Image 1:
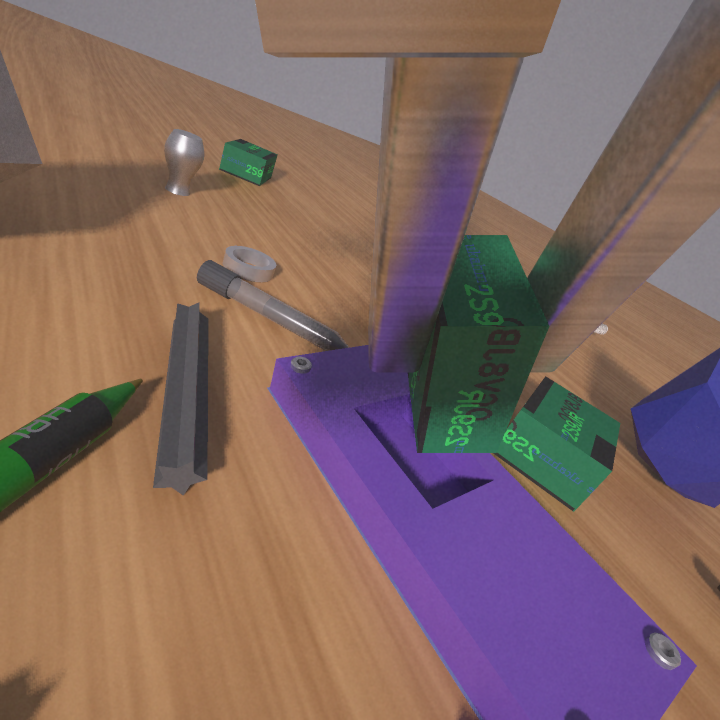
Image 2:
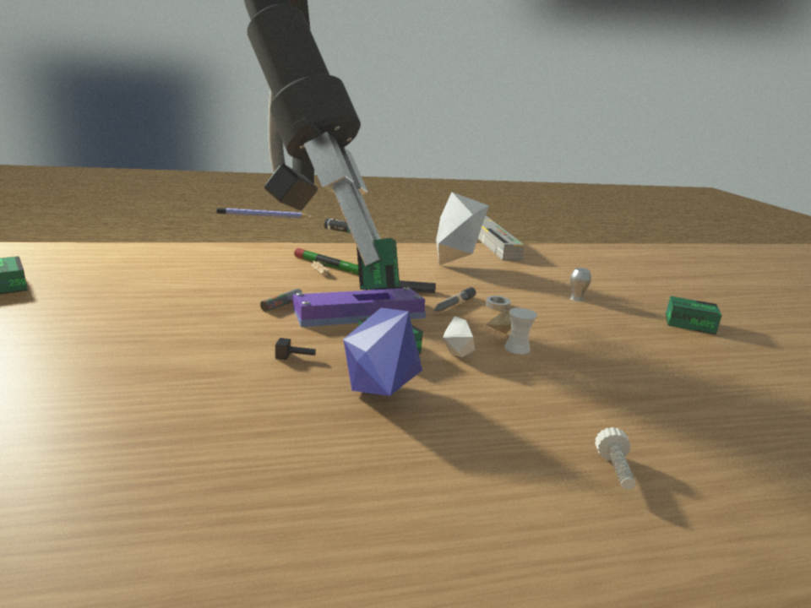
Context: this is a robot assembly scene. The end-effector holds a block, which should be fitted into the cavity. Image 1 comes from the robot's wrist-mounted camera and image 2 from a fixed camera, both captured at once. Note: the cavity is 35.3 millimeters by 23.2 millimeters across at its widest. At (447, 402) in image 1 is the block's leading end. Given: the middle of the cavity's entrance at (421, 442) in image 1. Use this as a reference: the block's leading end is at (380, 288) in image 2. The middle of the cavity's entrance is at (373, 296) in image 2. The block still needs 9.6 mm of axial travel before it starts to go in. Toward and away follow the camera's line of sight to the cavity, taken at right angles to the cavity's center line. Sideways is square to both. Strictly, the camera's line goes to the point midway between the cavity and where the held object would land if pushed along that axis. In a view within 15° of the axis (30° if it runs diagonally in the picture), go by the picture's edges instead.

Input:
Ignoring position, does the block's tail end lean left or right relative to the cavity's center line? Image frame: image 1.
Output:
left

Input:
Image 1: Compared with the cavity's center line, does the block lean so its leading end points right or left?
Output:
right

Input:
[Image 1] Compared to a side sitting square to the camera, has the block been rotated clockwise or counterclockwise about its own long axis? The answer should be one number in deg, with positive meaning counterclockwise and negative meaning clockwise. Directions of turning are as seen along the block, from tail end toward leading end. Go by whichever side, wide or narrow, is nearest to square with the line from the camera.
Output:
19

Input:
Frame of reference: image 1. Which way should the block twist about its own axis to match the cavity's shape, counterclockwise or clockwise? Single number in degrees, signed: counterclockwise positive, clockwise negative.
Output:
32

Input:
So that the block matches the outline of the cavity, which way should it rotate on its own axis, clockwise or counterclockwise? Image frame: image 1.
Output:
counterclockwise

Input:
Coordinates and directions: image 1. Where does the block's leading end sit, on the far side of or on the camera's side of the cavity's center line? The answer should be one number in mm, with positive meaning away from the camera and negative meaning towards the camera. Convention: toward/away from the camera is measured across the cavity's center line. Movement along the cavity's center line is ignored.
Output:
9

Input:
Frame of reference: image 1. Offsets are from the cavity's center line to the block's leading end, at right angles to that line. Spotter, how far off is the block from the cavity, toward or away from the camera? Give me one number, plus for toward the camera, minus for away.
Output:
-9 mm

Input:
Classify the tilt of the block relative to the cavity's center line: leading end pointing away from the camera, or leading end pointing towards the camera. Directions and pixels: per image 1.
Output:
away

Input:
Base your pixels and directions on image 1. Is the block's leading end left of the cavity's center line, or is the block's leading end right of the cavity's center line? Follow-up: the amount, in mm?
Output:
1 mm right
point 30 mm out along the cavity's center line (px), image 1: (466, 355)
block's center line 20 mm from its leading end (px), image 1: (459, 351)
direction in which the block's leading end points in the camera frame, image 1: [0.00, 0.70, 0.71]
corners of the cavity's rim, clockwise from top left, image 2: (351, 294), (388, 292), (396, 298), (358, 301)
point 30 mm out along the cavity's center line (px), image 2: (374, 264)
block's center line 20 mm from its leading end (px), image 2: (378, 266)
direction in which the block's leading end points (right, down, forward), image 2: [0.08, 1.00, -0.03]
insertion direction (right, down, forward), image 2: [-0.03, 0.96, 0.27]
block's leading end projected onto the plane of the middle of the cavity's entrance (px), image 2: (379, 298)
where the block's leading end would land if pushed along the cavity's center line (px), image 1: (434, 427)

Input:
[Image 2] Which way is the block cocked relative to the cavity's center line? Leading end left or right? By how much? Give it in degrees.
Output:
6 degrees right

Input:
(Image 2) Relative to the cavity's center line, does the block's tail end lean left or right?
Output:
left
